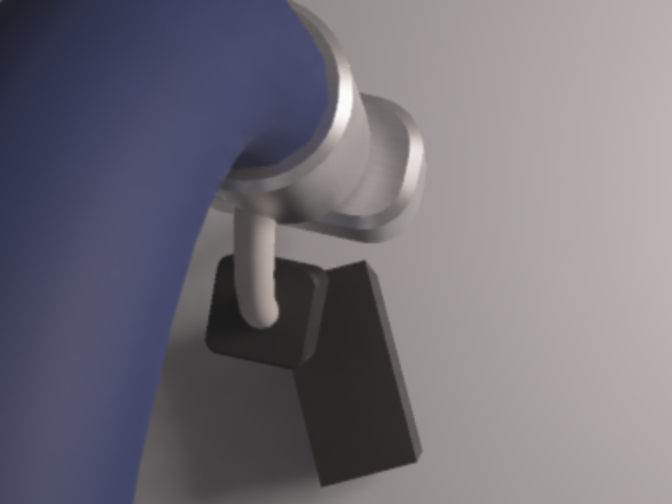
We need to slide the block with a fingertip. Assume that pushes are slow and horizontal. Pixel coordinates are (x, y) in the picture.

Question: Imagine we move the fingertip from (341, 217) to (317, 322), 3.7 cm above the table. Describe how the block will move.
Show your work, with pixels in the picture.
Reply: In the picture, it goes mostly down.
The center of mass is at (351, 373).
The push's line passes left of the center of mass.
Pushing down, left of the center of mass, turns it counterclockwise.
Answer: It slides, and turns counterclockwise by about 10° (seen from above).
